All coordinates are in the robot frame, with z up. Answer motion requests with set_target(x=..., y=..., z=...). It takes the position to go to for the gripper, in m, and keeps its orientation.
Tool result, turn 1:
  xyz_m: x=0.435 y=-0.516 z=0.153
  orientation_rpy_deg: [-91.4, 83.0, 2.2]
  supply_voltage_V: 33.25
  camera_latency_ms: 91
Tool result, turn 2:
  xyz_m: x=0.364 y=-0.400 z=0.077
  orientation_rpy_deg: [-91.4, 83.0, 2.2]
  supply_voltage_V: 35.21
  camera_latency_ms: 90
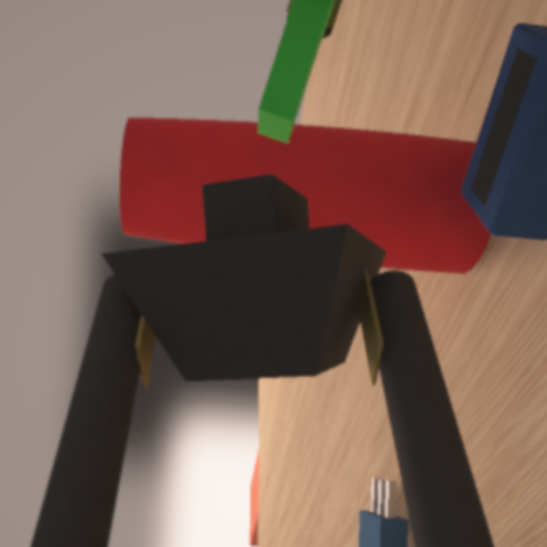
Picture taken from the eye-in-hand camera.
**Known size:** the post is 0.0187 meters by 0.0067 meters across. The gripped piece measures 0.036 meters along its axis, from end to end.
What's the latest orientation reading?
[-91.4, 83.0, 2.2]
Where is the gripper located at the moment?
x=0.364 y=-0.400 z=0.077
